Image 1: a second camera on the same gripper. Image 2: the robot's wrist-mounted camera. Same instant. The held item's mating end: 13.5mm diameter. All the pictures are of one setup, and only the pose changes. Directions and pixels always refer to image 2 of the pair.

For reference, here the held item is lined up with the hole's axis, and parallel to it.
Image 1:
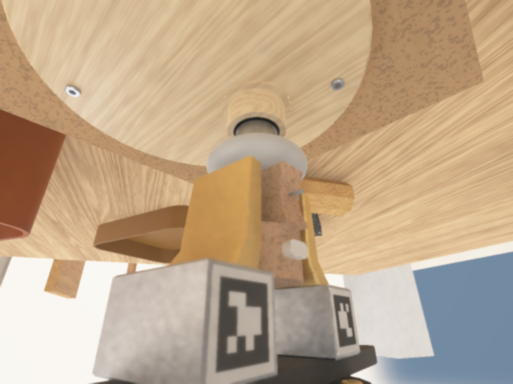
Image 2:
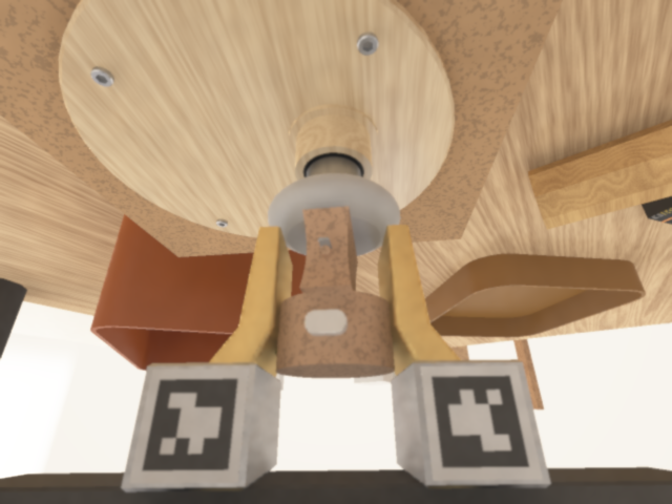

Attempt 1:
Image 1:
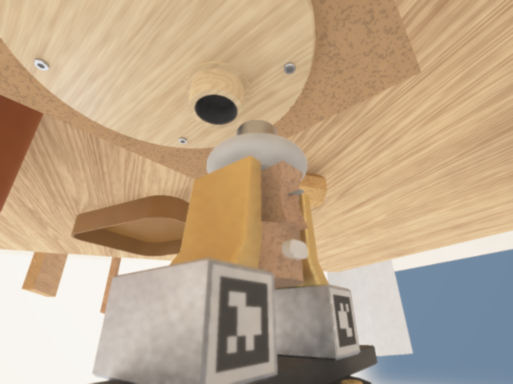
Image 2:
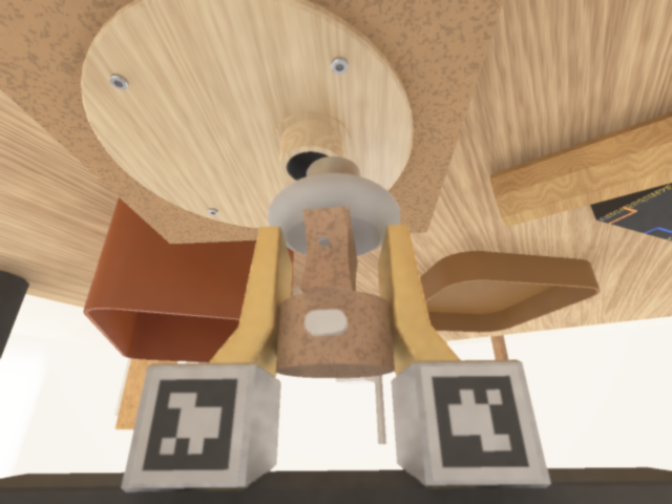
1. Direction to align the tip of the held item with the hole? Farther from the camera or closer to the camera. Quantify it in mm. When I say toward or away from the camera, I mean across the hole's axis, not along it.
farther, 13.1 mm

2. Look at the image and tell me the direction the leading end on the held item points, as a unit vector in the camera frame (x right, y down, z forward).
[-0.01, -0.90, 0.43]

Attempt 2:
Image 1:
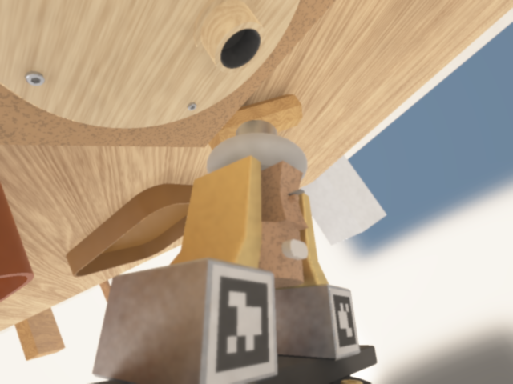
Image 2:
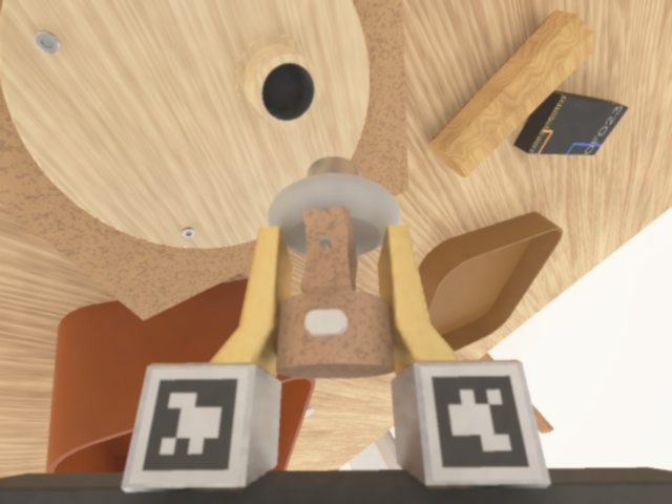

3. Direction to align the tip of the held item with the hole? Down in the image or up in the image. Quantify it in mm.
up, 10.9 mm

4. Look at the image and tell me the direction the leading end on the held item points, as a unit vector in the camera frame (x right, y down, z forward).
[-0.01, -0.90, 0.43]

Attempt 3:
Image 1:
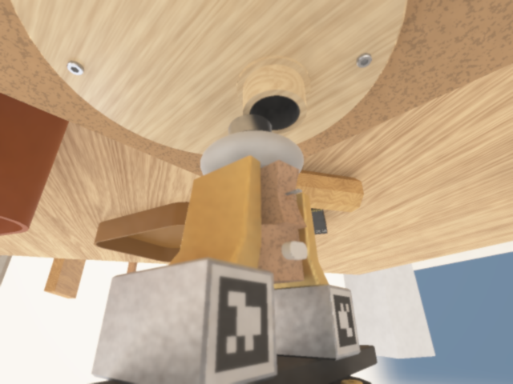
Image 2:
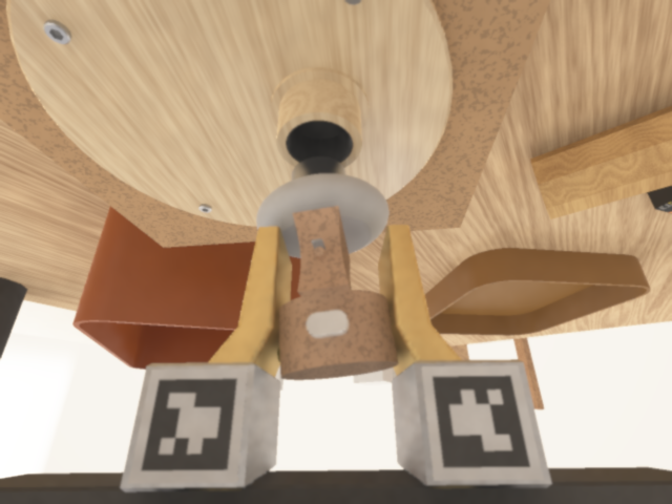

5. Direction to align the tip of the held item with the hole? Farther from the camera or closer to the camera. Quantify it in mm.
closer, 8.9 mm

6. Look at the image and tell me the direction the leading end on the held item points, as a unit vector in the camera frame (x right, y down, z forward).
[-0.11, -0.90, 0.42]
